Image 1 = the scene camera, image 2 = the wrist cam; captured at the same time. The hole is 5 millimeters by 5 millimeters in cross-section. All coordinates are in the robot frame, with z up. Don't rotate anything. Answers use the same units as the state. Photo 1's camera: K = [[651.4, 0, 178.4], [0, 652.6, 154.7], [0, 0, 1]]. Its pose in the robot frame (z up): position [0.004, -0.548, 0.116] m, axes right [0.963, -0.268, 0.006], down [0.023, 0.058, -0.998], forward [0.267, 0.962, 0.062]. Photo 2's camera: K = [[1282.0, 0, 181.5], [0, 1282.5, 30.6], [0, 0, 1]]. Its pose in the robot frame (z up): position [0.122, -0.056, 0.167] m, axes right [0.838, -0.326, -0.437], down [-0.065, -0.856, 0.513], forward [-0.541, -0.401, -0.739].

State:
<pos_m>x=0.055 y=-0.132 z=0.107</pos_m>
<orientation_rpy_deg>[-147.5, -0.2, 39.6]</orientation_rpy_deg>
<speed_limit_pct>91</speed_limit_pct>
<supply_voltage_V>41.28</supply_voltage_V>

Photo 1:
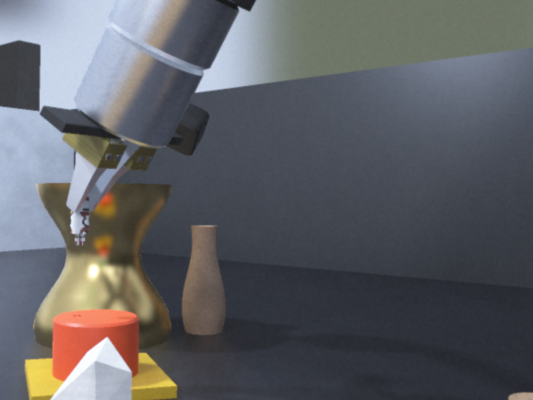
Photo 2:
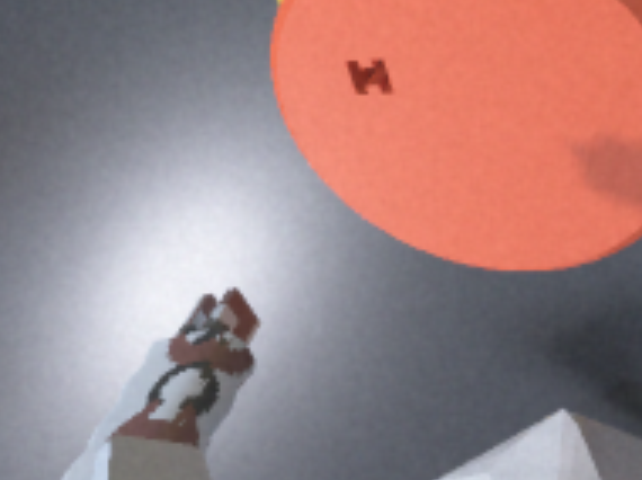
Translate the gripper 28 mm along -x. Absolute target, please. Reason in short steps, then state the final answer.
Now at x=0.055 y=-0.132 z=0.107
Move by x=-0.028 y=0.000 z=0.000
x: 0.055 - 0.028 = 0.027
y: -0.132 + 0.000 = -0.132
z: 0.107 + 0.000 = 0.107
Final answer: x=0.027 y=-0.132 z=0.107
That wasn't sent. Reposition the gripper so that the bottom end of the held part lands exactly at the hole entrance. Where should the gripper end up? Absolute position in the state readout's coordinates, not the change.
x=0.054 y=-0.133 z=0.063
